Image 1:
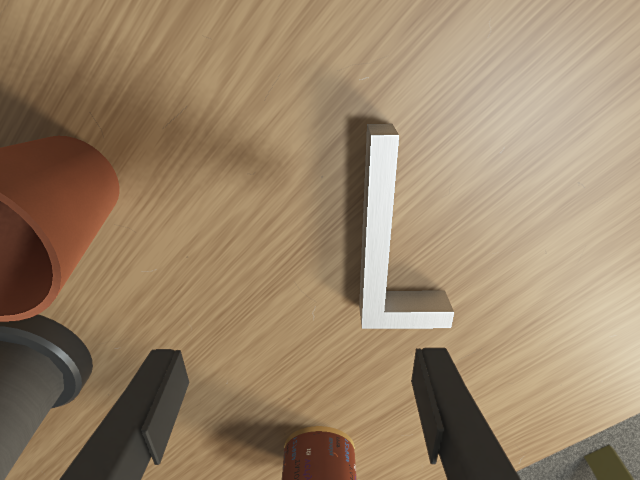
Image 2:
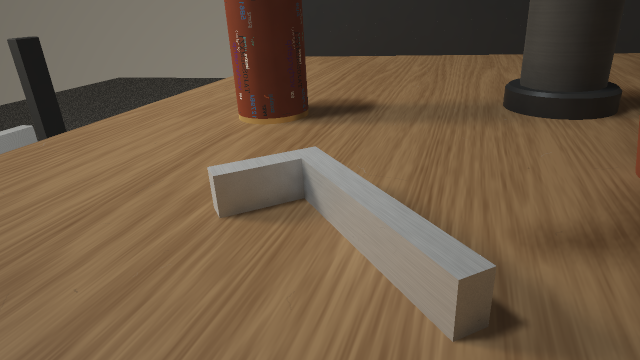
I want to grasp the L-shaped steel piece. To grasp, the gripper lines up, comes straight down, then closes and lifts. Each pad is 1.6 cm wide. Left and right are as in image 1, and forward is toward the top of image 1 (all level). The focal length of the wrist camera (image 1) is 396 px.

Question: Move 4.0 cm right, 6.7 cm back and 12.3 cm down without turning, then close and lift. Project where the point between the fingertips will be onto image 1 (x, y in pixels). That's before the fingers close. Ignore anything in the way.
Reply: (369, 296)

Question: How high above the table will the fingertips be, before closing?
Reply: 0.6 cm

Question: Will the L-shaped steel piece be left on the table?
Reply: Yes.
